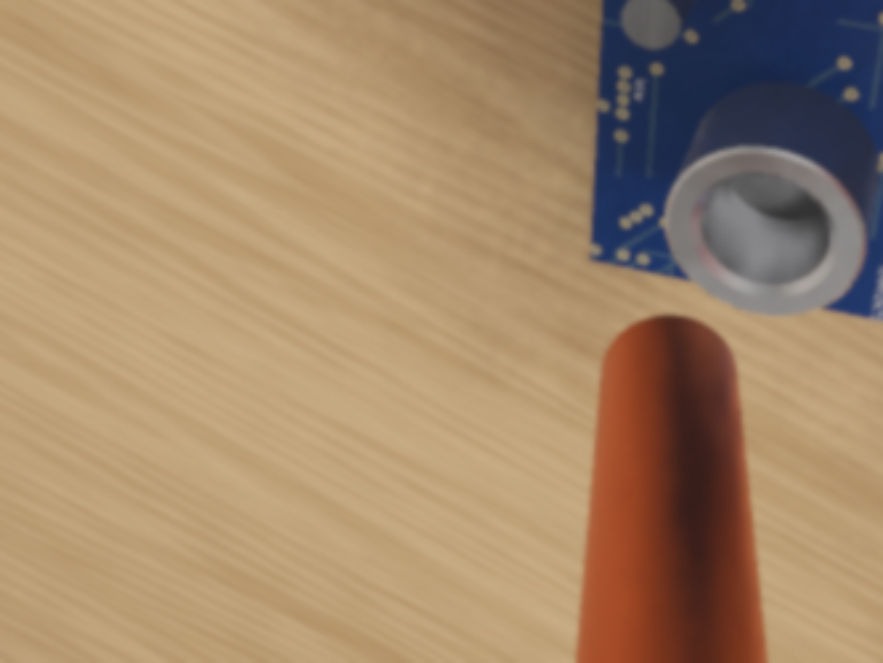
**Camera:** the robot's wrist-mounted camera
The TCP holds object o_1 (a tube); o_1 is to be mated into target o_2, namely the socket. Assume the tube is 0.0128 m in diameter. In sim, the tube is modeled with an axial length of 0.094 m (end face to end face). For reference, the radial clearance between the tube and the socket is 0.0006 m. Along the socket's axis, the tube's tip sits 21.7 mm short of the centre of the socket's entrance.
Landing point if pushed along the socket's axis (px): [716, 241]
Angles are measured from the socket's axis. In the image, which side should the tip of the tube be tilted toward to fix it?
Right
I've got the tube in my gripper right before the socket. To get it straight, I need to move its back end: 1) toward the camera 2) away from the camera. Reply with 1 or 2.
2
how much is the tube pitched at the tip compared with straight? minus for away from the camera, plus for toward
-15°
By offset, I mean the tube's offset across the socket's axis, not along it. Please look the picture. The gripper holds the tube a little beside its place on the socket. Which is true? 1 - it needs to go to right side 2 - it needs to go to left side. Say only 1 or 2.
1
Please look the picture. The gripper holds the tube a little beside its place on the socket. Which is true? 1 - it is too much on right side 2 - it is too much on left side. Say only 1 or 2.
2
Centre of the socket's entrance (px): [763, 236]
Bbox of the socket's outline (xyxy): [698, 180, 829, 289]
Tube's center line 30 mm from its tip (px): [671, 597]
